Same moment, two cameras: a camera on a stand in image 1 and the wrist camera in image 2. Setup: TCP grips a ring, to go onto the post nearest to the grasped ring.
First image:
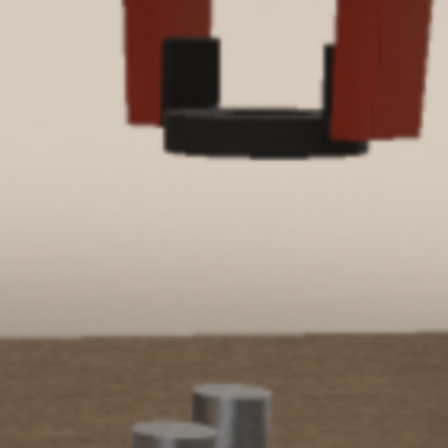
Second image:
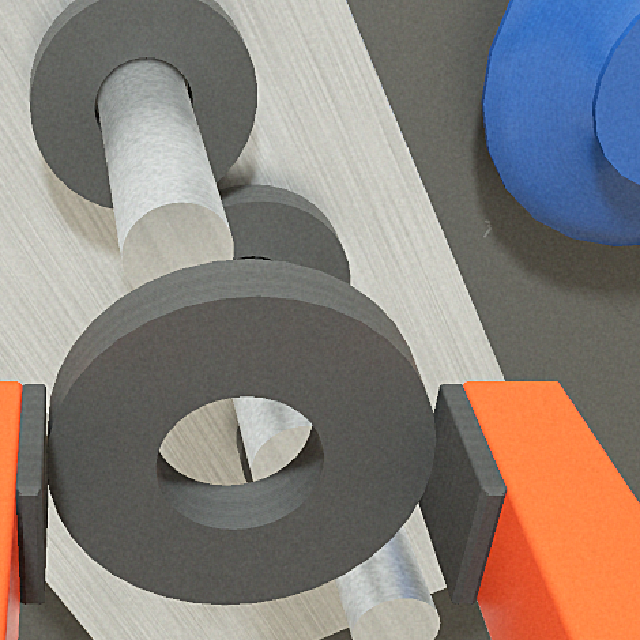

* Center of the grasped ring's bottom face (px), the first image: (265, 152)
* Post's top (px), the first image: (232, 391)
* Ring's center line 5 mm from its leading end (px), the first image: (266, 122)
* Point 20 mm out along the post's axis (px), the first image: (239, 275)
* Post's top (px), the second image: (177, 254)
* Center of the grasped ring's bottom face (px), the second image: (232, 422)
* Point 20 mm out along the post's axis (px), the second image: (197, 341)
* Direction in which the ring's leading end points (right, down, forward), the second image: [0.00, -0.63, 0.78]
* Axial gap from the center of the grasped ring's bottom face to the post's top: 40.8 mm
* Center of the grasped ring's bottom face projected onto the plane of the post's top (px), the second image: (183, 224)
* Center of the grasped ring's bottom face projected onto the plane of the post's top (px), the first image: (250, 389)
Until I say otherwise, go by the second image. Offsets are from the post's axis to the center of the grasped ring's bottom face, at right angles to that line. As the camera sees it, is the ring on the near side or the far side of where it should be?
the near side
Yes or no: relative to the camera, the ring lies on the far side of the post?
No
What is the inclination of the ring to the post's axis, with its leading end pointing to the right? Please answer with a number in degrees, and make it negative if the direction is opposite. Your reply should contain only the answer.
3
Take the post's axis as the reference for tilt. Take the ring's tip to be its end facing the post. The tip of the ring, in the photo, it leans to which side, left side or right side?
right
